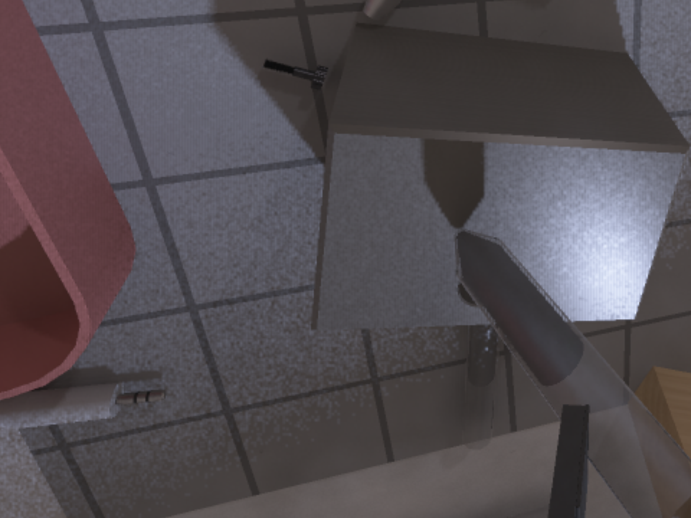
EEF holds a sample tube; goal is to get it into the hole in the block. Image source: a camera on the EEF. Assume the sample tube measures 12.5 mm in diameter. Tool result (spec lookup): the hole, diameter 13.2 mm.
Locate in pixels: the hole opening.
[484, 286]
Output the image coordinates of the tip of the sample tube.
[460, 234]
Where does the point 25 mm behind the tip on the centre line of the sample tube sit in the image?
[510, 298]
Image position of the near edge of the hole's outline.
[483, 267]
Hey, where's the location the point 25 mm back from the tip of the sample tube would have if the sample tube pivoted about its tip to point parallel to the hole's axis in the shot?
[465, 313]
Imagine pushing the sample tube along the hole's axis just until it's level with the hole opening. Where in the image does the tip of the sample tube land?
[459, 229]
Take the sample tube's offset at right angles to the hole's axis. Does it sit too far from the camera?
No.
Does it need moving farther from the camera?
Yes.
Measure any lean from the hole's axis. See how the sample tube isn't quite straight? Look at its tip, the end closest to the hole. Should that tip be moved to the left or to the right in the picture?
Right
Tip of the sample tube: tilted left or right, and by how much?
Left by 23°
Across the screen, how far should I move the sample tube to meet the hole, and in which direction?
4.9 mm to the right
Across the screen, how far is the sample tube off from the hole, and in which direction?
4.9 mm to the left
